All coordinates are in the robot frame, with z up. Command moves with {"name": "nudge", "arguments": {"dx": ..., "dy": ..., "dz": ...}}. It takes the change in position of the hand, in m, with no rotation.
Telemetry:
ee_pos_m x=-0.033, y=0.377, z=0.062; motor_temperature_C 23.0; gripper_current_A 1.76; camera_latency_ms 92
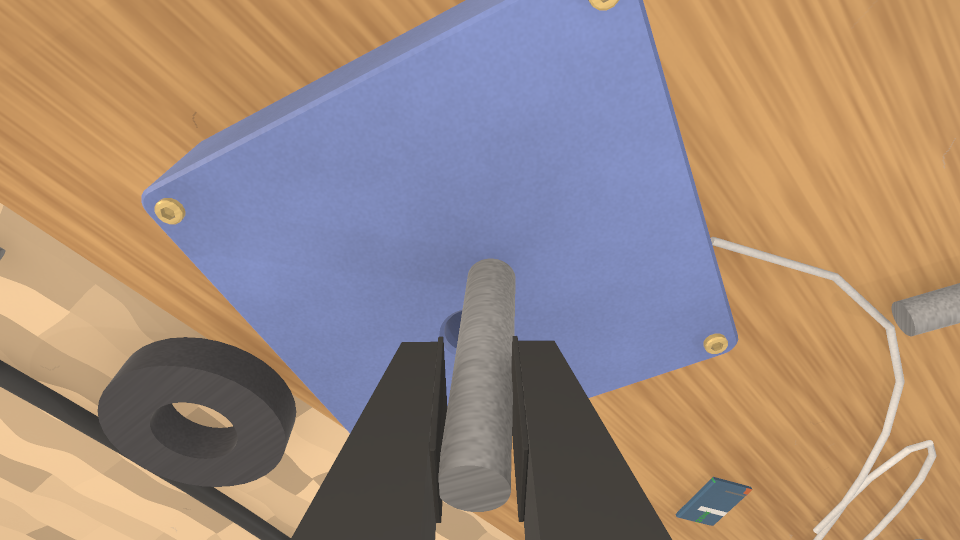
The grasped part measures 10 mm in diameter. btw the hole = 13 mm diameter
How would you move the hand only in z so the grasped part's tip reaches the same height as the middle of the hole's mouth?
{"name": "nudge", "arguments": {"dx": 0.000, "dy": 0.000, "dz": -0.003}}
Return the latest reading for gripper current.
1.76 A
